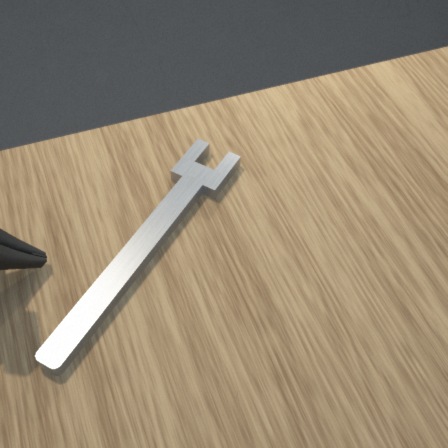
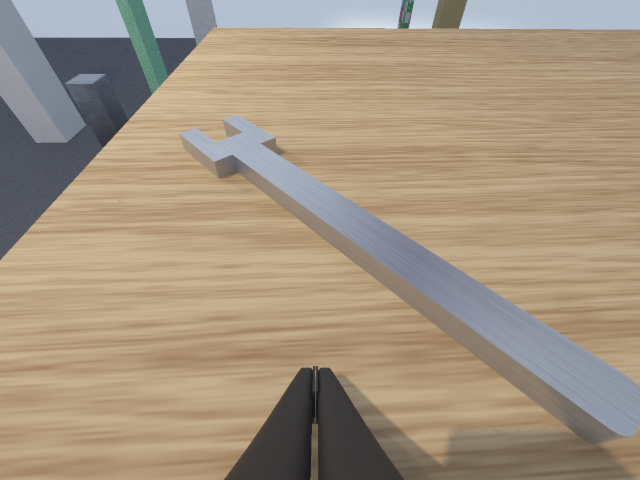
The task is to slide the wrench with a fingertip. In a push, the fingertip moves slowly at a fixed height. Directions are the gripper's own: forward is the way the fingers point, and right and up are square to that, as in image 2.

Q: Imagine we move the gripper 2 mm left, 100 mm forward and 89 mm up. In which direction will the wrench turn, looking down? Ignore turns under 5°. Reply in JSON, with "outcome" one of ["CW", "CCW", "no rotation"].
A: {"outcome": "no rotation"}

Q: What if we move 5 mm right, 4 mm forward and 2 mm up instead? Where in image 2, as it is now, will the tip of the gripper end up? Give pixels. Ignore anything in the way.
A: [328, 369]

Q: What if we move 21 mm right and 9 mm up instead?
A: [373, 356]

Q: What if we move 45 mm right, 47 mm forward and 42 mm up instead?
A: [402, 252]
